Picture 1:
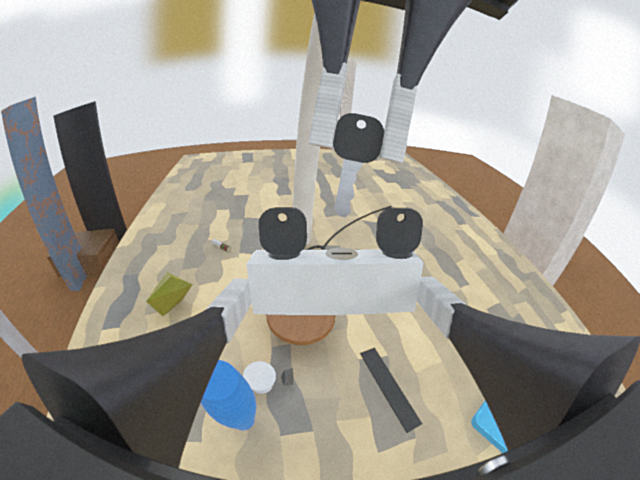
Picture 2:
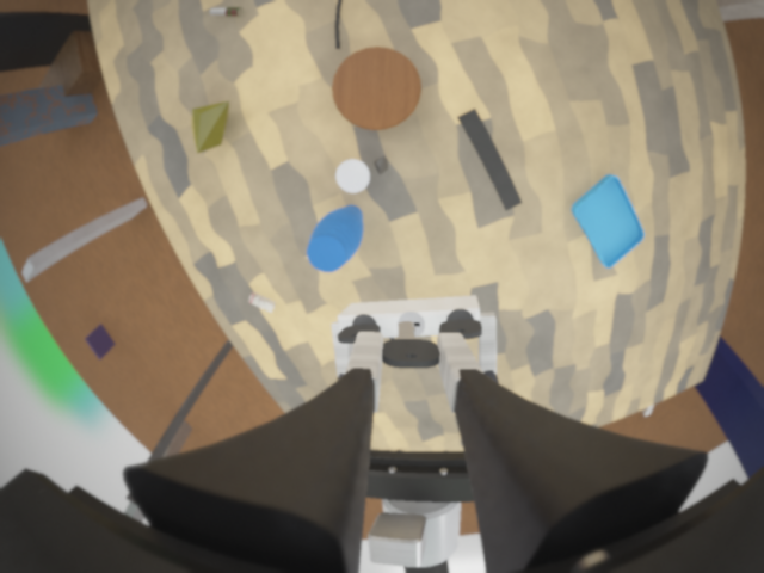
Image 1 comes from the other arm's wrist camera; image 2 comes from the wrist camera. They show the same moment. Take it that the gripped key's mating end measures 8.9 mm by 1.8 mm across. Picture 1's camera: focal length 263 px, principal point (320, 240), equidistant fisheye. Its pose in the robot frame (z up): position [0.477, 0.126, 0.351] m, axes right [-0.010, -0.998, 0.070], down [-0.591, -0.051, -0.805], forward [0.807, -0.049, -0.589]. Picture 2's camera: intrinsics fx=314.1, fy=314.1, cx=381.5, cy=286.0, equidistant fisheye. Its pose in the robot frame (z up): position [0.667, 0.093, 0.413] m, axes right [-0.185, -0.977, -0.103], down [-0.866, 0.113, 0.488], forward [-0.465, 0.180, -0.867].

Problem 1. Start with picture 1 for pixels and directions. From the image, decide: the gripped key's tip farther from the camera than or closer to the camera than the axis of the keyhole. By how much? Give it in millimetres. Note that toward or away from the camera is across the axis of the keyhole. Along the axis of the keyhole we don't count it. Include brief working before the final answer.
Picture 1: tip at (342, 216), keyhole at (341, 253)
Picture 2: tip at (407, 322), keyhole at (411, 324)
Let g be the gap along the axis, d the offset away from picture 1's camera, and s the offset to the right in picture 1
s ≈ 0.0 mm
In picture 1 it looks 16.8 mm out along the axis: 0.93 g + 0.38 d = 16.8
In picture 2 it looks 0.0 mm out along the axis: 0.36 g - 0.87 d - 0.32 s = 0.0
Solving: g = 15.5 mm, d = 6.4 mm
Answer: 6.4 mm farther
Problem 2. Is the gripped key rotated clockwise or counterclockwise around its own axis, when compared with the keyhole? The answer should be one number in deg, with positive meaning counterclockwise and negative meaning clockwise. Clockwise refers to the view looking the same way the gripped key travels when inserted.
-7
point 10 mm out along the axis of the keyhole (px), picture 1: (342, 232)
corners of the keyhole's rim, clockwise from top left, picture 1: (331, 252), (351, 252), (352, 254), (331, 254)
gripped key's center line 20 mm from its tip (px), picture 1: (351, 173)
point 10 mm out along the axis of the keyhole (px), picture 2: (408, 331)
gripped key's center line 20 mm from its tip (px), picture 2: (408, 337)
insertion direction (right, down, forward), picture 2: [0.22, -0.22, 0.95]
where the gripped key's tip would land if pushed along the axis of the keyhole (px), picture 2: (411, 313)
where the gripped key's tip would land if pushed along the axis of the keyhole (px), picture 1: (341, 248)
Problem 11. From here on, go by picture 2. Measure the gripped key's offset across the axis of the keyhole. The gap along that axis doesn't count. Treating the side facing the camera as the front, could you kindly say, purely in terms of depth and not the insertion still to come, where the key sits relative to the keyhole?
In front of it
